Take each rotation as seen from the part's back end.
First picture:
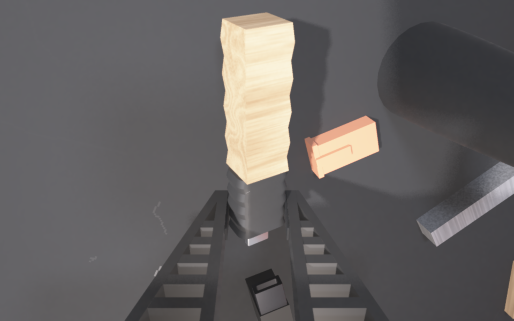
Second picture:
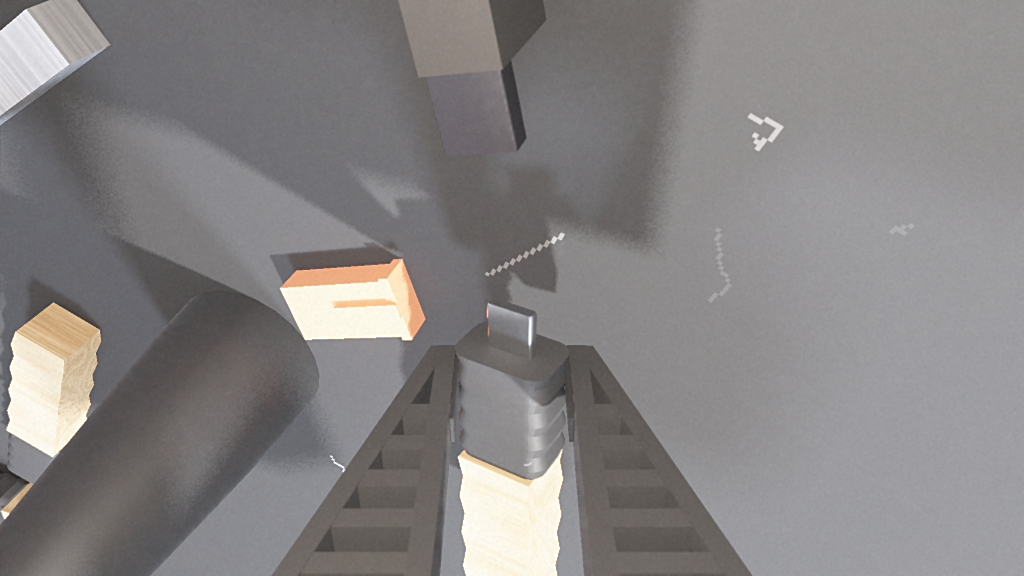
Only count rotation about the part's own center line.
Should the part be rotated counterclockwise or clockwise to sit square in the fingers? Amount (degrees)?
Clockwise, 30°

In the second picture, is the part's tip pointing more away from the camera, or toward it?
Toward

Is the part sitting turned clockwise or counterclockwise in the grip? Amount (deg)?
Counterclockwise, 30°
